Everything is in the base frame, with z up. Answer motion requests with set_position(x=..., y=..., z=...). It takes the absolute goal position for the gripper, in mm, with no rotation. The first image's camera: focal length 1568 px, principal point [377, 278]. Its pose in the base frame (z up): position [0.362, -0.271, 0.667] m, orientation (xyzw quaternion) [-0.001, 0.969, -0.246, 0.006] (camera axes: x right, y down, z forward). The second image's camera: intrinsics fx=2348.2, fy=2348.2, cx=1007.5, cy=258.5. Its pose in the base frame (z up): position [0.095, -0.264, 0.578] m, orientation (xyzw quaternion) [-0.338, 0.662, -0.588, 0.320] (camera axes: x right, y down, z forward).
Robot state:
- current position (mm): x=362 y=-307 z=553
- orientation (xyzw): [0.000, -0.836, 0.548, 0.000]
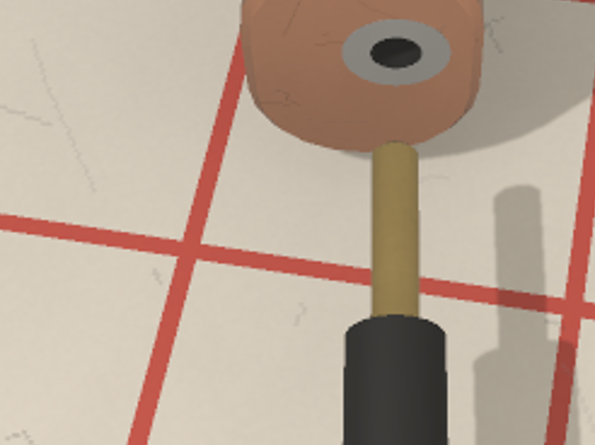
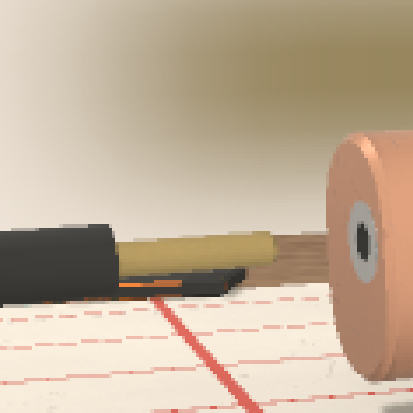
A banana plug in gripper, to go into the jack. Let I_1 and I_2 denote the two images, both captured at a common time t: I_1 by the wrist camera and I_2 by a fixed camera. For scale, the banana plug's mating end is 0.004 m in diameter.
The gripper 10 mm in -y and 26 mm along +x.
set_position(x=388, y=-317, z=553)
